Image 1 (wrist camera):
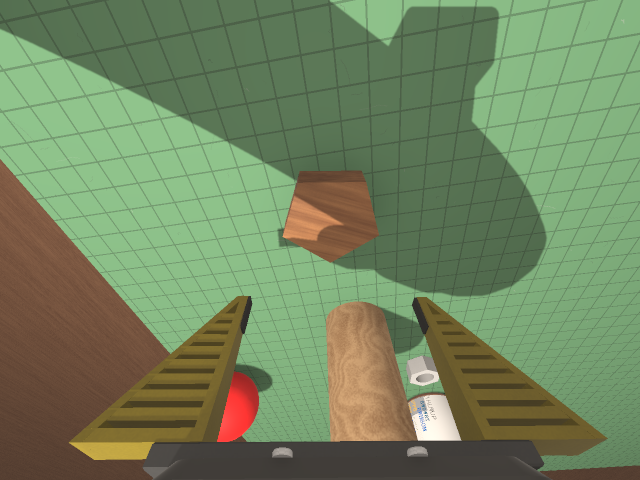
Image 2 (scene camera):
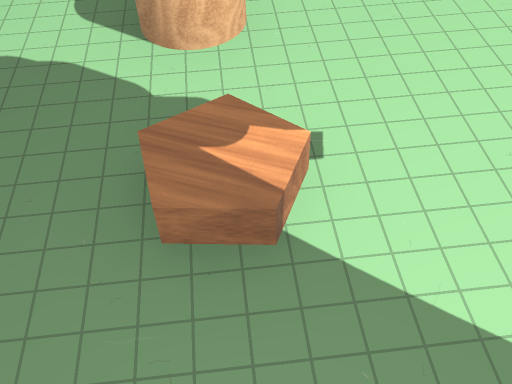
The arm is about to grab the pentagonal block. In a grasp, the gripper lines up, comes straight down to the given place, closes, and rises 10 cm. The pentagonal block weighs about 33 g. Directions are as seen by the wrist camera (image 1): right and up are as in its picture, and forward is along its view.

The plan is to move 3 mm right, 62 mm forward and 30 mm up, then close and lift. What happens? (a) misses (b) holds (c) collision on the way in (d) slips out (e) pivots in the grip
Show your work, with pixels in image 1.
Open fingertips: (279, 238) and (387, 240)
Their height above the table: 12 mm
Way in: clear.
The fingers overlap it by 8 mm from their tips.
They meet a corner or a slope.
That's too steep for friction to hold.
Answer: d
